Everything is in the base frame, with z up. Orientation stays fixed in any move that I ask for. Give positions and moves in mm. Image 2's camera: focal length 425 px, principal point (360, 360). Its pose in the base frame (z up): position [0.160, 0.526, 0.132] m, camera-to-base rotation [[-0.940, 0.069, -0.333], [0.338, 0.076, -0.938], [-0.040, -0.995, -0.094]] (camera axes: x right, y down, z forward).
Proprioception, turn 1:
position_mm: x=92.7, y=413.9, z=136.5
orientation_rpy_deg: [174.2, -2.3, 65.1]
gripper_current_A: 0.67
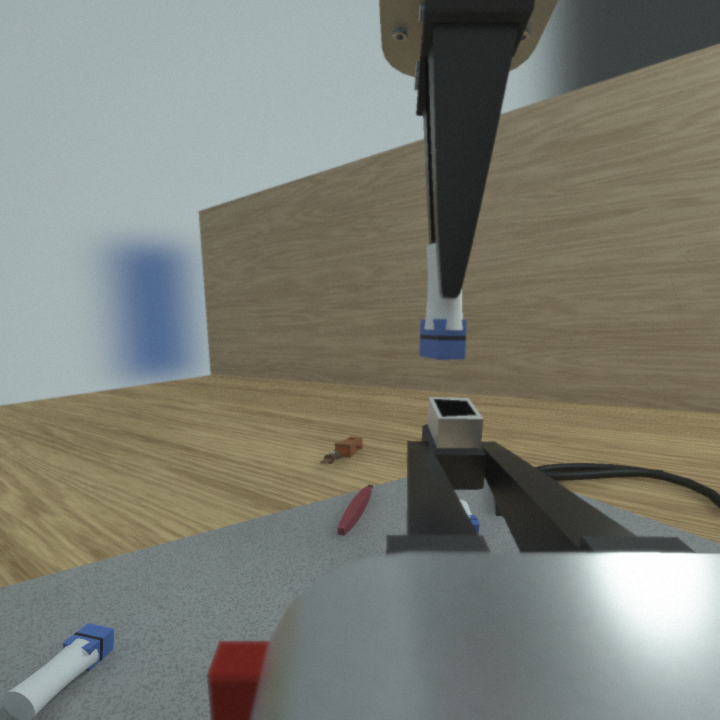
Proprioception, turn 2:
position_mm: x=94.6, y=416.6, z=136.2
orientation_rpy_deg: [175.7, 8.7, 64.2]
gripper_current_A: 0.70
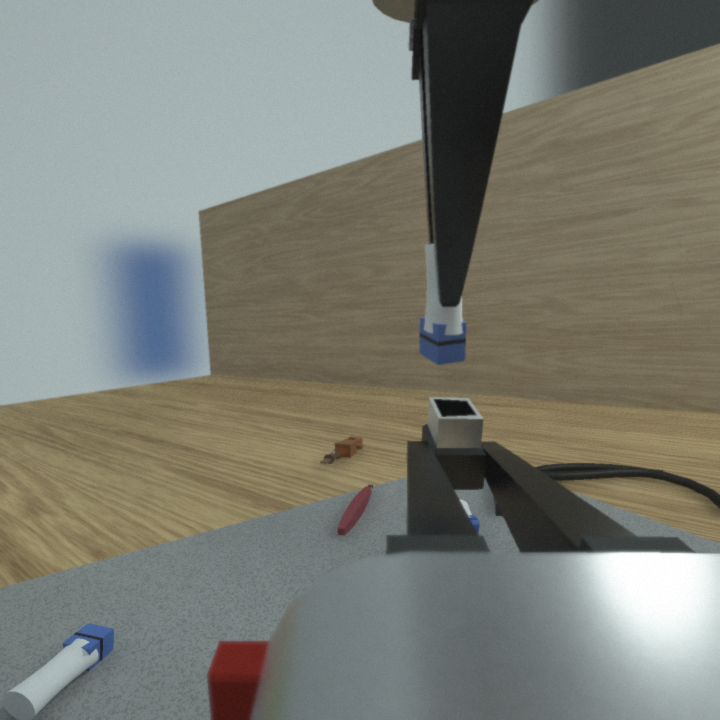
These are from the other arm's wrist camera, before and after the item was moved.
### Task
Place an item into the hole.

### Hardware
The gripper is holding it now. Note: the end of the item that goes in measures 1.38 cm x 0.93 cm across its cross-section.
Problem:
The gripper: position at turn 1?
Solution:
x=92.7, y=413.9, z=136.5
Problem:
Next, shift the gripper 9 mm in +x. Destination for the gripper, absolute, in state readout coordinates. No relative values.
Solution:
x=103.6, y=416.6, z=136.2
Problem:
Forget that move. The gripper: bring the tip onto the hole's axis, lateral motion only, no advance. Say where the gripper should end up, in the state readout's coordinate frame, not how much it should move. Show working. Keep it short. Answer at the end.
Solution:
Now at x=94.6, y=416.6, z=136.2
Move by x=-6.1, y=-0.8, z=0.2
x: 94.6 - 6.1 = 88.5
y: 416.6 - 0.8 = 415.8
z: 136.2 + 0.2 = 136.4
Answer: x=88.5, y=415.8, z=136.4
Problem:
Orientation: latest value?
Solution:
[175.7, 8.7, 64.2]
